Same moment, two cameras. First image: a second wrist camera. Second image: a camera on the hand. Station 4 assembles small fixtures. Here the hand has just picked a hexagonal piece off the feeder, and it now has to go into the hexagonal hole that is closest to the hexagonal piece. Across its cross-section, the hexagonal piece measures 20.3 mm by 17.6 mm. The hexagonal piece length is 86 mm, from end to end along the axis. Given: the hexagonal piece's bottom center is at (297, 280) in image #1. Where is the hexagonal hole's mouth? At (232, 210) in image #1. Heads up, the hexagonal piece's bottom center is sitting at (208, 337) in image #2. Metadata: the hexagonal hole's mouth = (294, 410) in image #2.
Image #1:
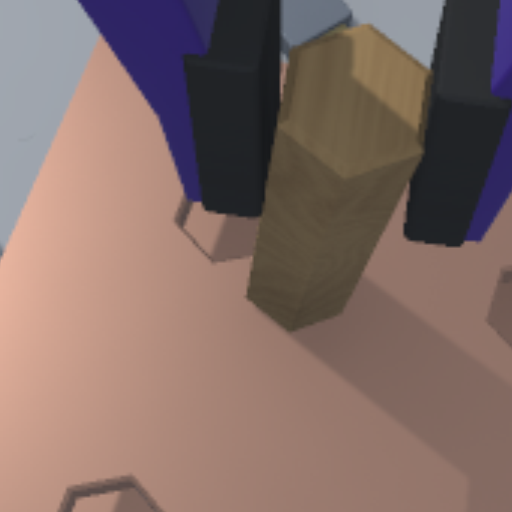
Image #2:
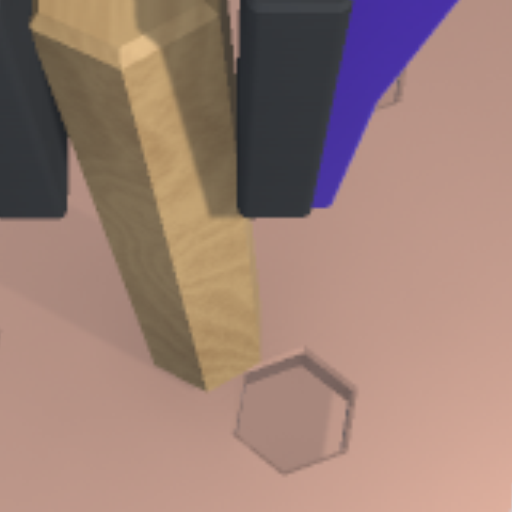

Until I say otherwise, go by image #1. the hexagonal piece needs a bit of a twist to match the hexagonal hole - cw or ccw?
cw
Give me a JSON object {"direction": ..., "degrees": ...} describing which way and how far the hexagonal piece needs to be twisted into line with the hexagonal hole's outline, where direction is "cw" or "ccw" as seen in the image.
{"direction": "cw", "degrees": 10}
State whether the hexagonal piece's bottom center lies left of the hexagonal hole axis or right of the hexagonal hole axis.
Right
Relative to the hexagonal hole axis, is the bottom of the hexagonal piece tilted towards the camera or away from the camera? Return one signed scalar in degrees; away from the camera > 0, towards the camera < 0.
5
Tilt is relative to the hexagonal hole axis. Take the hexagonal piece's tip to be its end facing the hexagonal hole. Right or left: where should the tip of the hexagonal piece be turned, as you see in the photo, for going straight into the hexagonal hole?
right
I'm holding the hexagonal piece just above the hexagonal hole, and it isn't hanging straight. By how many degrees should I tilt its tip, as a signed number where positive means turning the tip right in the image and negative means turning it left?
3°
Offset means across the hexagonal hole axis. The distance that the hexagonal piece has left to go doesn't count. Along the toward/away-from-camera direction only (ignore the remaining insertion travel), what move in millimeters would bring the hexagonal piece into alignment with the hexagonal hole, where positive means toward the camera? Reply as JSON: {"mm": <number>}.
{"mm": -14}
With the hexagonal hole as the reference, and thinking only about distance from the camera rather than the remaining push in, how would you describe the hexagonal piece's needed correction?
Further from the camera
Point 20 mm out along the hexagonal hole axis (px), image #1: (230, 165)
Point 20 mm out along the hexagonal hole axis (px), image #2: (301, 375)
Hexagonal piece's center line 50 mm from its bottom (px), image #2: (171, 177)
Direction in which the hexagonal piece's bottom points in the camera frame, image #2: [0.11, 0.28, 0.95]
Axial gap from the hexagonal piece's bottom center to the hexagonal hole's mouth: 1 mm
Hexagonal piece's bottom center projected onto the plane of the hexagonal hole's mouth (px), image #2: (208, 339)
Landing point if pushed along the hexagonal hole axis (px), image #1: (297, 282)
